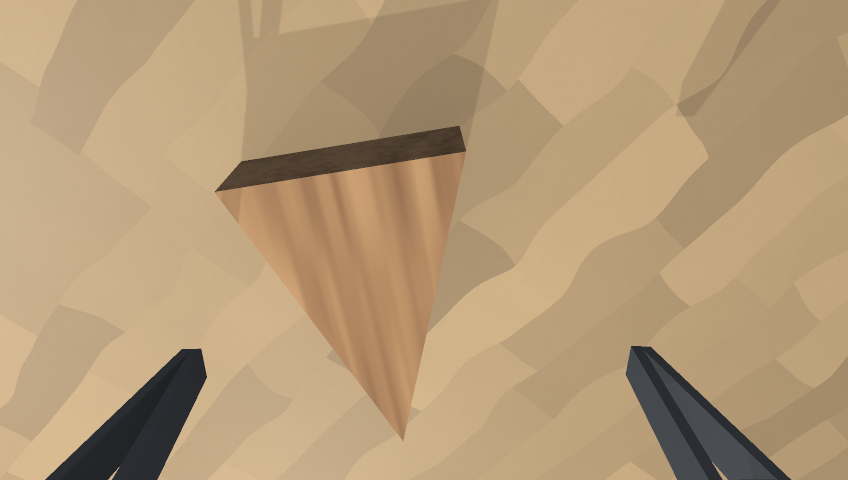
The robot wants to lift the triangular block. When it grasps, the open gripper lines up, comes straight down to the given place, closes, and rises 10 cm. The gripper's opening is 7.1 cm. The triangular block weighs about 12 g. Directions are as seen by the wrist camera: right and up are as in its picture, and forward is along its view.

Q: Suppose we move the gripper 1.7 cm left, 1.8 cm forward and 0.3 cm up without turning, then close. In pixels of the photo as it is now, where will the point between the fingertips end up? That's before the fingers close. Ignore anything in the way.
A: (334, 329)

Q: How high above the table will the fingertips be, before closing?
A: 1.0 cm

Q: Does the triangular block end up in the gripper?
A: Yes

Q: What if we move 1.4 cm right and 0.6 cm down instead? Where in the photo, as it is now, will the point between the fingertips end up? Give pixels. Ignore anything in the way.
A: (502, 399)

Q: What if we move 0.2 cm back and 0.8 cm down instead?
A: (417, 413)

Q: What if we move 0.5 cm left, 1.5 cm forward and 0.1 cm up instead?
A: (391, 337)

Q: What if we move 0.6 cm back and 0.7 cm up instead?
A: (416, 323)

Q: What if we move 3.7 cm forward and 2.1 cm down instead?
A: (419, 420)
